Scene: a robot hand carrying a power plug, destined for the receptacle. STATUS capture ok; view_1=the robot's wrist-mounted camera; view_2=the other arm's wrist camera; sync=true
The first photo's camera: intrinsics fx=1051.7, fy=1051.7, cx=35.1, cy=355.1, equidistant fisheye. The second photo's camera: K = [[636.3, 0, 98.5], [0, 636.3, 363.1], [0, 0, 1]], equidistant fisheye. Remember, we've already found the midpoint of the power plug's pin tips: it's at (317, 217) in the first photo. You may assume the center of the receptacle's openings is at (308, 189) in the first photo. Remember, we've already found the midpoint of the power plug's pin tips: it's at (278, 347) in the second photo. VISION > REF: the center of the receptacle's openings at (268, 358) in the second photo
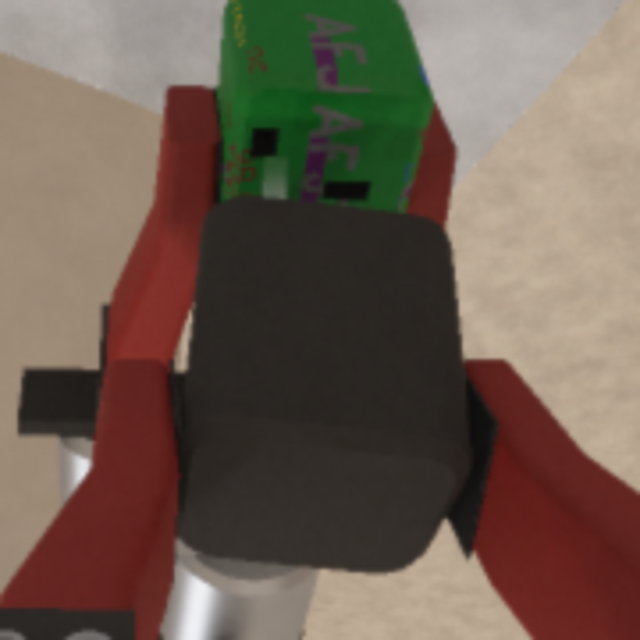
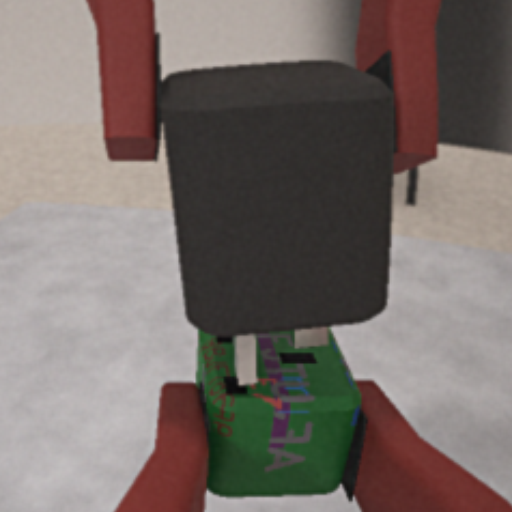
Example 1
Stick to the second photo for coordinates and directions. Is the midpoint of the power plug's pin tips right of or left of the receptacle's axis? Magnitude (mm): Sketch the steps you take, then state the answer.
Tip at (278, 347), receptacle at (268, 358)
Gap along the axis ≈ 4.9 mm
Pushed straight in, it lands at (276, 364)
Its miss has a component of 9.2 px right
Scale that way ≈ 4.09 px/mm
Offset = 9.2 / 4.09 = 2.2 mm
Answer: 2.2 mm right

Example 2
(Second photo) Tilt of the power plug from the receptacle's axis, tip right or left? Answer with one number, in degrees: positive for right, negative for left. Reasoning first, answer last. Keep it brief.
Tip at (278, 347)
50 mm back along its center line: (270, 138)
If it were straight, that would be at (298, 137)
The difference has a component of 27.2 px left
At about 4.91 px/mm, that's 27.2 / 4.91 = 5.5 mm
Its back end leans asin(5.5 / 50) = 6° that way, so its tip points right
Answer: 6

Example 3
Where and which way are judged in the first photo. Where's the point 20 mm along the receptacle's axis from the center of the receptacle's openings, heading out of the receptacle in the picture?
(320, 267)

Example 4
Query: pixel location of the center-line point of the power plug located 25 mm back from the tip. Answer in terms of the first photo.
(317, 319)

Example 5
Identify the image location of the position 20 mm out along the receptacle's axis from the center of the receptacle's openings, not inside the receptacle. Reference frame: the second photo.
(276, 284)

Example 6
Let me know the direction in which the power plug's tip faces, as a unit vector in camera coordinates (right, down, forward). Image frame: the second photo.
[0.16, 0.83, 0.54]

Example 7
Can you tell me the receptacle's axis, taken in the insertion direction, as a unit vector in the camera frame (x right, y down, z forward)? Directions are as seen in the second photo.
[0.05, 0.83, 0.55]

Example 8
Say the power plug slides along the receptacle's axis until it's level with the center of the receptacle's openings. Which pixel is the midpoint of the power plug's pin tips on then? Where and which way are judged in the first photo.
(314, 199)

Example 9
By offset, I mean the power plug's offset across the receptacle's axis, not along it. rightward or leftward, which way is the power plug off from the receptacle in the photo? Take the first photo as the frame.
rightward

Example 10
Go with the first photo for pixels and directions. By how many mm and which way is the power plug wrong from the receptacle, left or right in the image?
1.0 mm right
